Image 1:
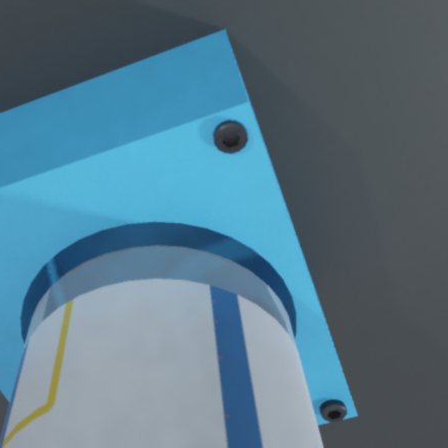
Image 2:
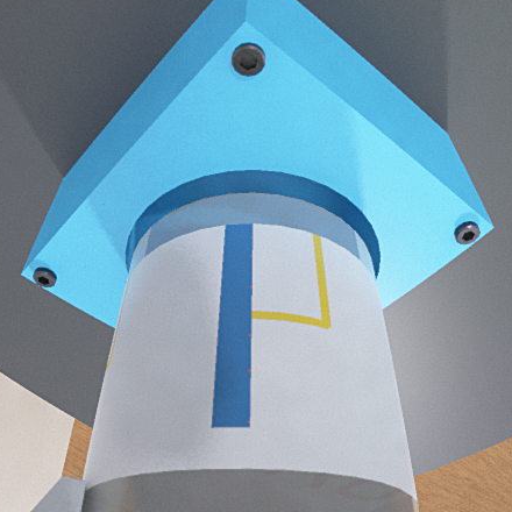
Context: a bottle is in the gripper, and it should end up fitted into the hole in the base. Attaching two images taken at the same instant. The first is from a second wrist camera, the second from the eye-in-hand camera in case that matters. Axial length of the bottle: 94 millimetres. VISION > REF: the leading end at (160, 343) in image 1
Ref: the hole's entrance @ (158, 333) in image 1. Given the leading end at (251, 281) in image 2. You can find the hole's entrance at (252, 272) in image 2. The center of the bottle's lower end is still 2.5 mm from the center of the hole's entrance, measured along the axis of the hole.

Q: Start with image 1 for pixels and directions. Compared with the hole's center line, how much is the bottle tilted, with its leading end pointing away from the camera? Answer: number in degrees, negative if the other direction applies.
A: 0
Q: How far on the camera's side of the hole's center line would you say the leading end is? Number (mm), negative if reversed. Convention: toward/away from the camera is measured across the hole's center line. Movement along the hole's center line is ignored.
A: -0.5
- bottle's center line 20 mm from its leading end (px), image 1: (160, 418)
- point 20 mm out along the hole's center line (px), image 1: (157, 406)
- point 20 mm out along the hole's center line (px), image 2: (252, 333)
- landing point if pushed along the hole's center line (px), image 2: (251, 274)
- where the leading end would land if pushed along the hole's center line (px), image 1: (160, 335)
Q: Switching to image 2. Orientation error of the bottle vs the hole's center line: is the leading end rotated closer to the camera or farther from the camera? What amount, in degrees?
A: 0°
